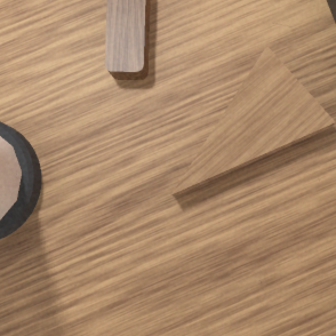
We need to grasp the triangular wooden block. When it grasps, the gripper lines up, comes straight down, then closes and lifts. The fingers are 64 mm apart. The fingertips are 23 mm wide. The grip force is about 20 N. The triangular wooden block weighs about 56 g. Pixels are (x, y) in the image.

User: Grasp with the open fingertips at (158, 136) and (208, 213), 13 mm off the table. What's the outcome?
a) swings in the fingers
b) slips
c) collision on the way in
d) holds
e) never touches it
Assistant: d
